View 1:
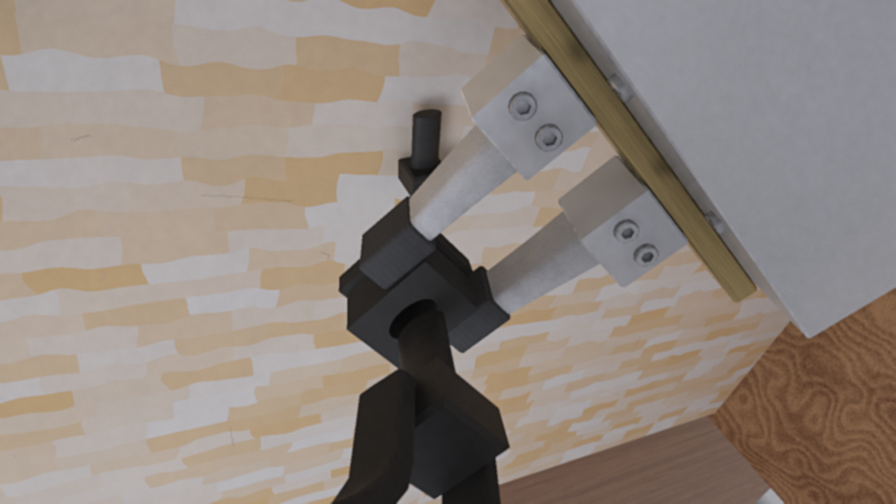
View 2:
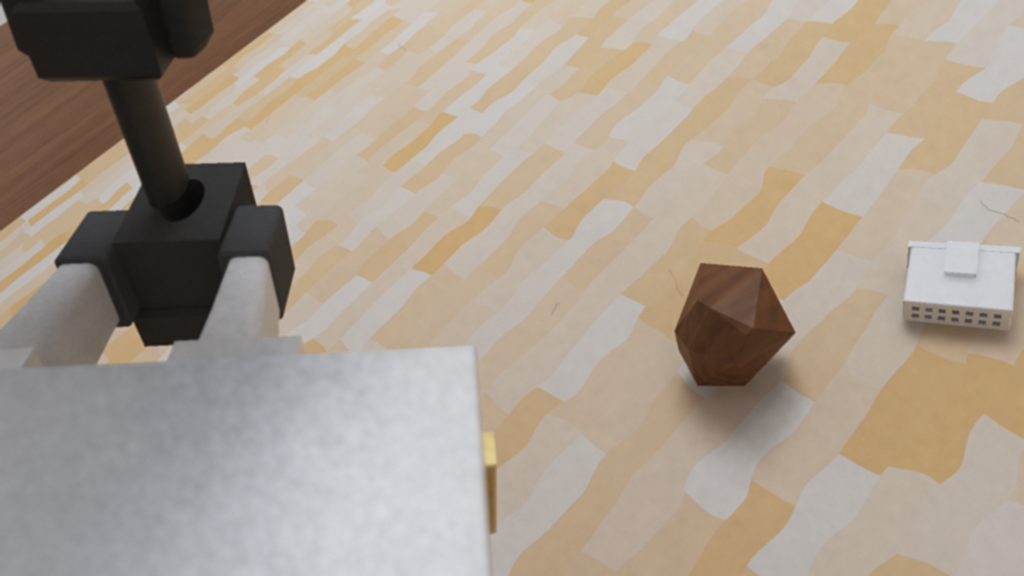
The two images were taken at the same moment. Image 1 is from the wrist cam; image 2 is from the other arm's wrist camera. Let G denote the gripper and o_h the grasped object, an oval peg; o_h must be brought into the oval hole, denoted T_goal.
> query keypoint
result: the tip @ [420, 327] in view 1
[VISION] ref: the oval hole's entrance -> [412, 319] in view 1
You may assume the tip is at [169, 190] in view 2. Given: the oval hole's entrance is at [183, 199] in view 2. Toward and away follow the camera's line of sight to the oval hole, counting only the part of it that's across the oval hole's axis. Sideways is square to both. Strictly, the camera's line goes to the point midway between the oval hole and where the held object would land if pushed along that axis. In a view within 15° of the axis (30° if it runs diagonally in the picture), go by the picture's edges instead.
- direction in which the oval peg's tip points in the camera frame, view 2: [-0.01, 0.76, 0.65]
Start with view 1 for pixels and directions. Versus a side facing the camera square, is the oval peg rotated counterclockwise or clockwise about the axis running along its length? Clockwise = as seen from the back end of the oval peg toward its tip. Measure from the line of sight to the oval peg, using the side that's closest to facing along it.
counterclockwise
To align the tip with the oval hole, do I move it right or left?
left
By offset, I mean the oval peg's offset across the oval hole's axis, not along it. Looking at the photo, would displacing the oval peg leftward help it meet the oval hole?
Yes
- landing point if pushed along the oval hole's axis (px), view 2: [173, 202]
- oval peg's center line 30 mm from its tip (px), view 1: [435, 430]
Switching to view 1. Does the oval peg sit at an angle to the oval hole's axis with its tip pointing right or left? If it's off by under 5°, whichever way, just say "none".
none
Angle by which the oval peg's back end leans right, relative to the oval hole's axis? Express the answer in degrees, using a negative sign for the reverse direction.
-1
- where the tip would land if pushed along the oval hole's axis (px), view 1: [419, 320]
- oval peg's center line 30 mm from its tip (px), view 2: [109, 20]
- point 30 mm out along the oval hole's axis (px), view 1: [428, 415]
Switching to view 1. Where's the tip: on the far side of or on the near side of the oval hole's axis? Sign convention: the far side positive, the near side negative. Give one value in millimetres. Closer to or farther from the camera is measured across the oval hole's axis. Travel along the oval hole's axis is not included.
1
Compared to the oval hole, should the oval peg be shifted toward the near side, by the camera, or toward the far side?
Toward the near side, 1 mm.
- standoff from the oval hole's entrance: 3 mm
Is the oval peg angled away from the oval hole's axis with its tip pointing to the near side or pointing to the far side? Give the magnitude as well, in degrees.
near side, 1°
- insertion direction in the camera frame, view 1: [-0.14, -0.47, 0.87]
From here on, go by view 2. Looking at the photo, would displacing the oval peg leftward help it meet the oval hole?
No
